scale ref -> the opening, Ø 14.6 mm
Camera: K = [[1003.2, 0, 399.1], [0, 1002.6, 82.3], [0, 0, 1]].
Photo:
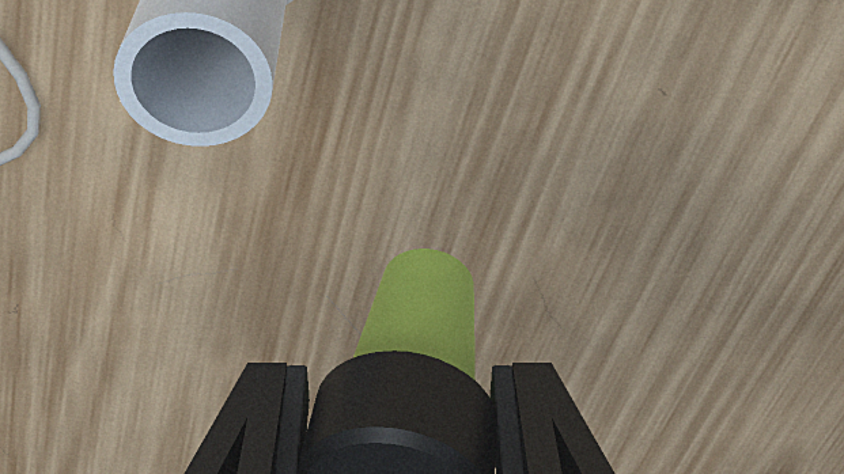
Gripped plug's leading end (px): [428, 283]
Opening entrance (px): [193, 82]
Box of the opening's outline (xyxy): [131, 28, 255, 132]
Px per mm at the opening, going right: 8.6
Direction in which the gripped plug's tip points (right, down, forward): [0.14, -0.52, 0.84]
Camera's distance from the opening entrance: 12.1 cm
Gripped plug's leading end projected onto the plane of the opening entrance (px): [425, 242]
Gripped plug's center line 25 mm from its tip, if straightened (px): [439, 451]
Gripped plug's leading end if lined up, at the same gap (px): [182, 119]
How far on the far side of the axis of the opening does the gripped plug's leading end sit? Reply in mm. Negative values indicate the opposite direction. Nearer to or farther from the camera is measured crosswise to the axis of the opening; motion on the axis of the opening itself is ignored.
+22.2
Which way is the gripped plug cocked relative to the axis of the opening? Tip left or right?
Right
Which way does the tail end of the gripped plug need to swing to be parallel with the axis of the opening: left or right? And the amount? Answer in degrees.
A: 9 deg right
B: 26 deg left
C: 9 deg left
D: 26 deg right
A
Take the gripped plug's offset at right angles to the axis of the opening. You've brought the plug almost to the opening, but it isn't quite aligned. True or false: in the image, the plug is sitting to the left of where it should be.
False
